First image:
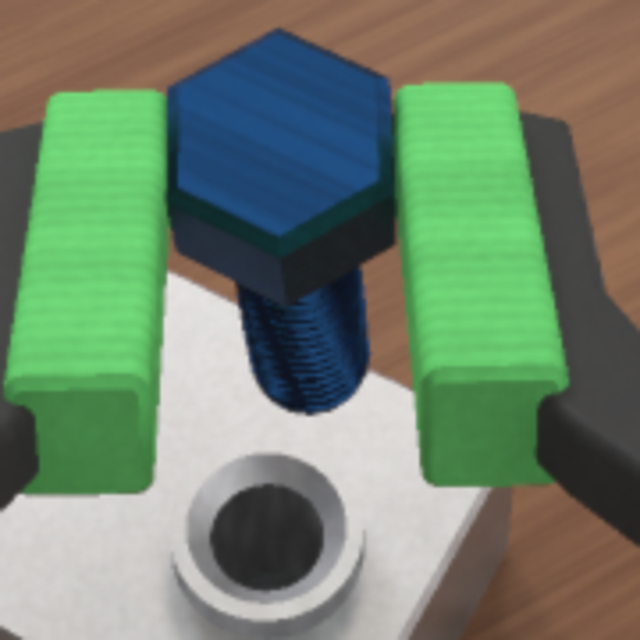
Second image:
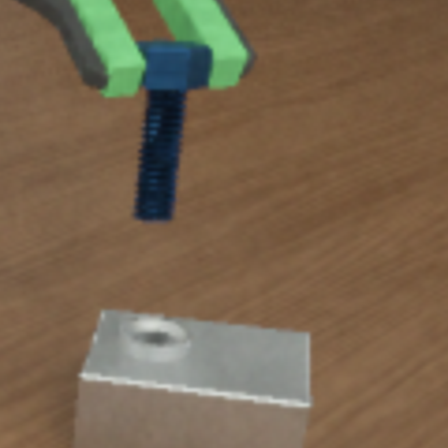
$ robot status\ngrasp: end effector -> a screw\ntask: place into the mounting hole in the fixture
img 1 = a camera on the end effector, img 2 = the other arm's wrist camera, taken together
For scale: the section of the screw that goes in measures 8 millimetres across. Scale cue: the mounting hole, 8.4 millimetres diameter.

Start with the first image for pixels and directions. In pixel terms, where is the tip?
(310, 360)
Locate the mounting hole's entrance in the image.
(266, 526)
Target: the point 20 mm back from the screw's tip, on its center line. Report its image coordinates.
(290, 222)
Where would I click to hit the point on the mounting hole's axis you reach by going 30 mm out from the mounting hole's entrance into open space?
(249, 316)
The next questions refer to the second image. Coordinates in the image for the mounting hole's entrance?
(155, 331)
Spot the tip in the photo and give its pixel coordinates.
(152, 218)
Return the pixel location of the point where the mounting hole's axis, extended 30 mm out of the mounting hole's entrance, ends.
(174, 185)
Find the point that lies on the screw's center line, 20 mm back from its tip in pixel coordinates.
(165, 108)
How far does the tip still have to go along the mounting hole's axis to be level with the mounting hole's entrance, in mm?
24.0 mm
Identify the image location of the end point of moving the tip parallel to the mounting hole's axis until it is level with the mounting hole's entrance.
(138, 333)
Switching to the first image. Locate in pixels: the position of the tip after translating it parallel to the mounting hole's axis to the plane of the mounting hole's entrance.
(317, 523)
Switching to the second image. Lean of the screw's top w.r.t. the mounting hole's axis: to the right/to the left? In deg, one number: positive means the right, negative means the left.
-1
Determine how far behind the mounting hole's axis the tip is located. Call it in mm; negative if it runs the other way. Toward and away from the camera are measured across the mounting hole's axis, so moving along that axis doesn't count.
-1.8
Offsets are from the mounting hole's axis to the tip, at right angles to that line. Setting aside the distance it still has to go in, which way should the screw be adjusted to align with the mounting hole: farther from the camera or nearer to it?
Farther
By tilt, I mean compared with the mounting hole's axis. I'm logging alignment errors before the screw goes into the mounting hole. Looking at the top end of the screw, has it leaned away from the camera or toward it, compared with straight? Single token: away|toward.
away
